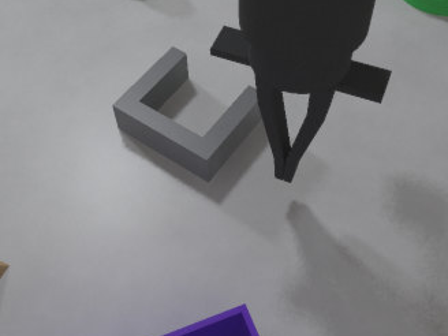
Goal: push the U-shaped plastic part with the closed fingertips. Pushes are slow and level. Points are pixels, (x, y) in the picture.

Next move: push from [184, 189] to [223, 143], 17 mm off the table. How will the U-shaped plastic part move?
It slides, and turns counterclockwise by about 25° (seen from above).
